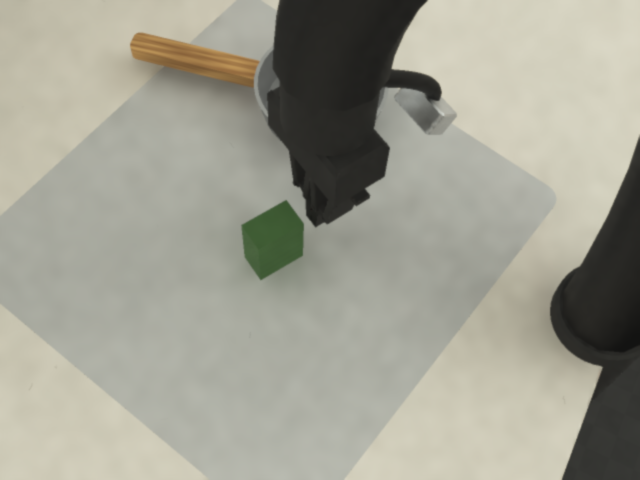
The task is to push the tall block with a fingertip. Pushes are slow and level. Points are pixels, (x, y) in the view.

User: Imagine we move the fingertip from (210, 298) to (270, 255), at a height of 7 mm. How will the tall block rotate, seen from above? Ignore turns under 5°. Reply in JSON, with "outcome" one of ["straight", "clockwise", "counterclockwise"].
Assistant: {"outcome": "straight"}
